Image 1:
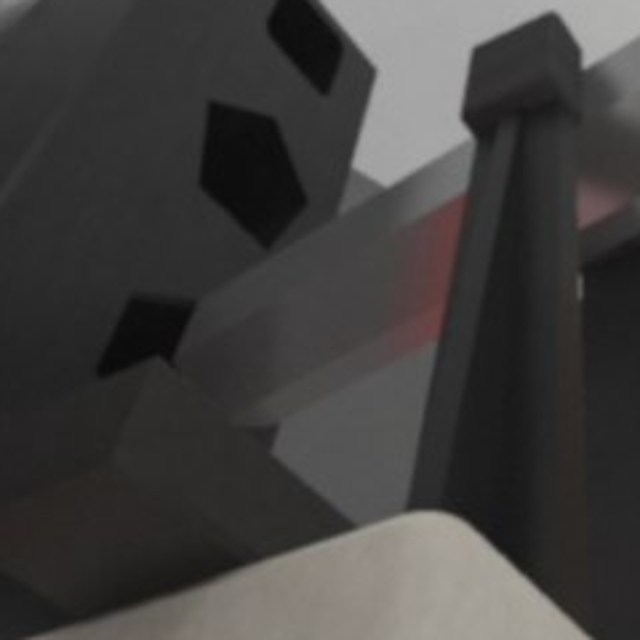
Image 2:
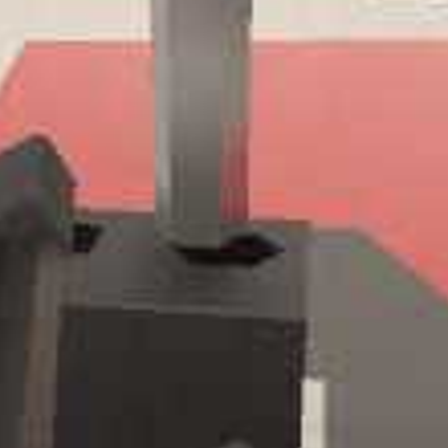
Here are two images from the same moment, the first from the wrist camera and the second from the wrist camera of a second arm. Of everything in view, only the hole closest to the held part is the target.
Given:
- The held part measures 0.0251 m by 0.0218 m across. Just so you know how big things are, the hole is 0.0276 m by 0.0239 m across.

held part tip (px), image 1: (234, 363)
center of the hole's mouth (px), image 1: (171, 373)
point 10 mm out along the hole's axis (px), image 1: (219, 353)
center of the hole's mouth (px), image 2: (227, 247)
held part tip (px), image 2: (201, 227)
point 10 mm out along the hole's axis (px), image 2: (228, 211)
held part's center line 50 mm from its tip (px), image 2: (200, 48)
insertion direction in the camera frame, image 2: [0.01, 0.94, 0.33]
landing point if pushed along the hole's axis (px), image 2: (201, 233)
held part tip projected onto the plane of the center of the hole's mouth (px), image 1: (227, 365)
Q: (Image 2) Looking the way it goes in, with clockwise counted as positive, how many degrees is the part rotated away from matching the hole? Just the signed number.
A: +1.7
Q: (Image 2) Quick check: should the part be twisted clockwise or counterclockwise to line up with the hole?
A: counterclockwise
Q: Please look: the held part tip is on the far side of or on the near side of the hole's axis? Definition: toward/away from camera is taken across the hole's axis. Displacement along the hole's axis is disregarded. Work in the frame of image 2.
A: far side
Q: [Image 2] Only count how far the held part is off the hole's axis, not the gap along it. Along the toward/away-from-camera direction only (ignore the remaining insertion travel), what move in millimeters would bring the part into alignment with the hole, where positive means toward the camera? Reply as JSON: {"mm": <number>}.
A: {"mm": 10.8}
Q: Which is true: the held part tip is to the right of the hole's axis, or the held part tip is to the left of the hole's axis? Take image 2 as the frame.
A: left
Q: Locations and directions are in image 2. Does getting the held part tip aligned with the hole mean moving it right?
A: yes
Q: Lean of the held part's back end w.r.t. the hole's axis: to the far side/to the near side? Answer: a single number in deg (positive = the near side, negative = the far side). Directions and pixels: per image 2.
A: 7.3
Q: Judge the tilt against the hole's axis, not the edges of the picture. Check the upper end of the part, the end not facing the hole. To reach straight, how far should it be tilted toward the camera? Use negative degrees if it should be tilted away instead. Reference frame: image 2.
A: -7.3°
